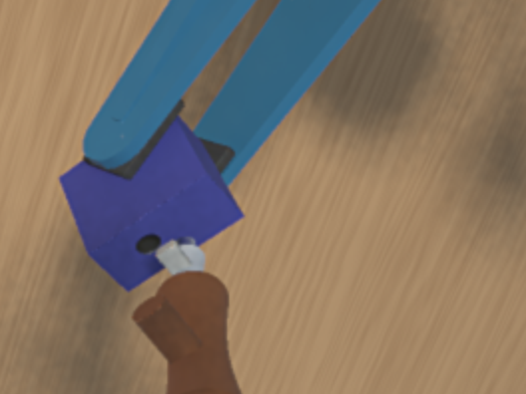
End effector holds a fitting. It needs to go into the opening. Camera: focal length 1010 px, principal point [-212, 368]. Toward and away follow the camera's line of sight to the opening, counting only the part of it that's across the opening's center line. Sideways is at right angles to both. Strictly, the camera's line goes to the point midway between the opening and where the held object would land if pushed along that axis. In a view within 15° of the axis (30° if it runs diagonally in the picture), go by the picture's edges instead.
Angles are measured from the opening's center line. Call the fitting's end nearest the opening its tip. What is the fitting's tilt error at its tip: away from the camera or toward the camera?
The tip is off by 20° away from the camera.

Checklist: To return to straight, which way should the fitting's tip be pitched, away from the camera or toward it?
The tip should be pitched 20° toward the camera.

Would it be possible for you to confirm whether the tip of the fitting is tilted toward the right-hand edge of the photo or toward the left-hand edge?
It is tilted toward the right-hand edge.

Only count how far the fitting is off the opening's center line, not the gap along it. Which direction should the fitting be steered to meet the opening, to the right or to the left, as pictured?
It should be steered to the left.

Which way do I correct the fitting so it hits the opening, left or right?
left

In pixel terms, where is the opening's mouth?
[148, 244]

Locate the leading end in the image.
[184, 245]

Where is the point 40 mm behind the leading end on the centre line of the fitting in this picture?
[198, 361]

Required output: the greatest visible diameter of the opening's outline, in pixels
25 px

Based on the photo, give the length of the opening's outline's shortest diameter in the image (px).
17 px

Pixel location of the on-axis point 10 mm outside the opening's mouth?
[165, 280]

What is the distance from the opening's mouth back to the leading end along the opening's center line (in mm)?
2 mm

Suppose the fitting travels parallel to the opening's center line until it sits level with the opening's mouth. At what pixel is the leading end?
[181, 240]

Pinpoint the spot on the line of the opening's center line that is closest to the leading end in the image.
[151, 249]

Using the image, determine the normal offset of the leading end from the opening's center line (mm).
6 mm
